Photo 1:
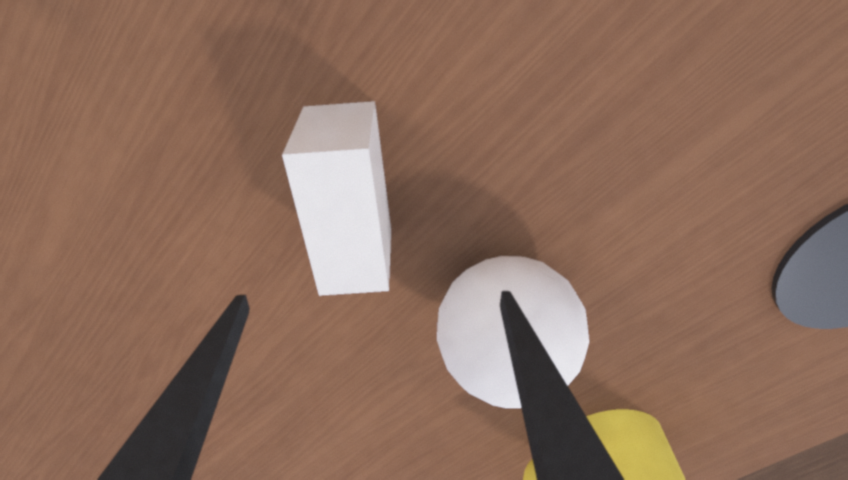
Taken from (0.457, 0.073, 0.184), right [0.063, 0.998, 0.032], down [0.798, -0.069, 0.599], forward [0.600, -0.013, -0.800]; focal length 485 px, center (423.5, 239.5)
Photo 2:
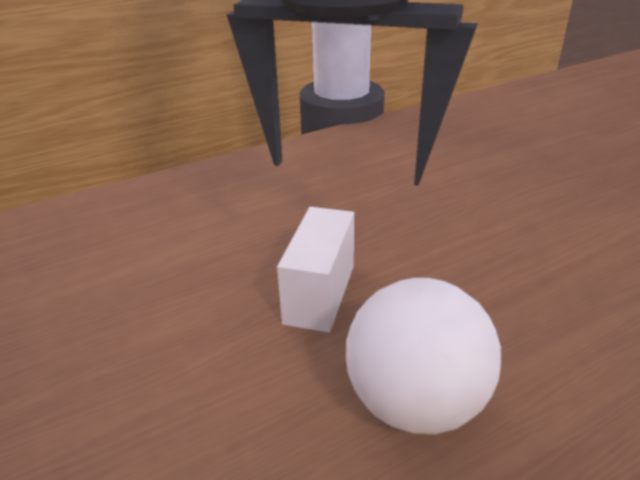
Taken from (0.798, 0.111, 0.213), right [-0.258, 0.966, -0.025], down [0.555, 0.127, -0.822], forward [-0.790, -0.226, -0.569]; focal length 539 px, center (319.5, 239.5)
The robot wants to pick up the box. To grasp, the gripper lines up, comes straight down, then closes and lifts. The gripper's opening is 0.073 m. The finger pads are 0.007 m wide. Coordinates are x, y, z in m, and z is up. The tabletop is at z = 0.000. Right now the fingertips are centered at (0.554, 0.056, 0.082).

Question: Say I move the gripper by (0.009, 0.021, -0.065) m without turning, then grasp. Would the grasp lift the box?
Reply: No

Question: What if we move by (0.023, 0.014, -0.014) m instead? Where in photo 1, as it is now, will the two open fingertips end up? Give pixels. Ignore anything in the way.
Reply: (319, 319) and (533, 316)

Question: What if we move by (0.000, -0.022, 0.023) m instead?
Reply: (138, 371) and (429, 366)

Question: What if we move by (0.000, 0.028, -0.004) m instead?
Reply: (346, 284) and (592, 280)

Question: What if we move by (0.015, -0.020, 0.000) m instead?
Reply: (196, 341) and (433, 337)

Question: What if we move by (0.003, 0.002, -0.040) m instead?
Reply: (283, 228) and (487, 226)

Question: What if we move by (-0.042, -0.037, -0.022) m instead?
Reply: (90, 142) and (359, 141)

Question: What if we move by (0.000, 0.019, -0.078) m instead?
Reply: (341, 166) and (516, 165)

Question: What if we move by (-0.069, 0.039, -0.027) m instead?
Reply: (356, 11) and (649, 12)
